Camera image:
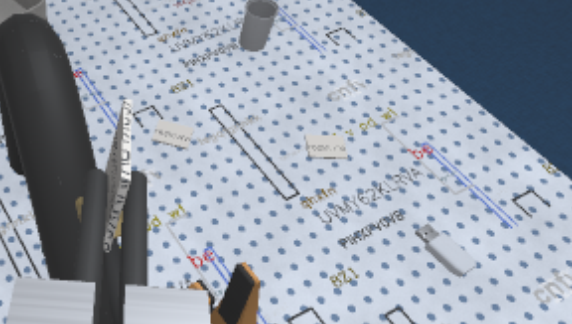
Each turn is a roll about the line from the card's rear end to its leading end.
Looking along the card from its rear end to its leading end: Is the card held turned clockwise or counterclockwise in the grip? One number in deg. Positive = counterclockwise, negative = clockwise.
-9
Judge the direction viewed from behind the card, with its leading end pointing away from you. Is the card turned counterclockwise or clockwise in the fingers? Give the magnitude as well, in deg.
Clockwise, 9°
